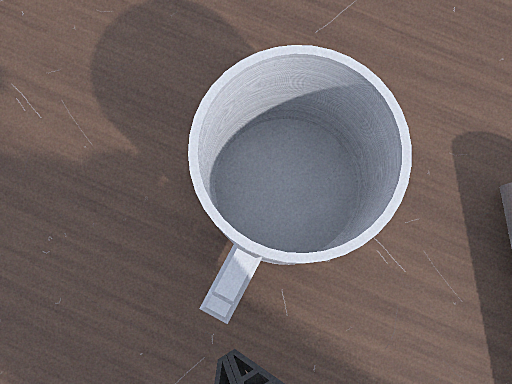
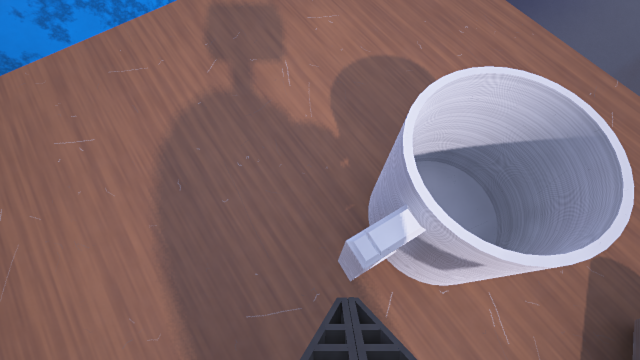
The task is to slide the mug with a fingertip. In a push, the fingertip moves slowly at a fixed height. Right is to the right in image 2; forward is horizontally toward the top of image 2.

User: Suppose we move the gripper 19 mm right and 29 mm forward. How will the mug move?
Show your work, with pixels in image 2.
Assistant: The push goes from [347, 309] to [392, 228].
In image 2, it goes mostly up.
The center of mass is at [448, 203]. Projected to the push's height, it's at [477, 180].
The push's line passes left of the center of mass.
Pushing up, left of the center of mass, turns it clockwise.
Answer: It slides, and turns clockwise by about 10° (seen from above).
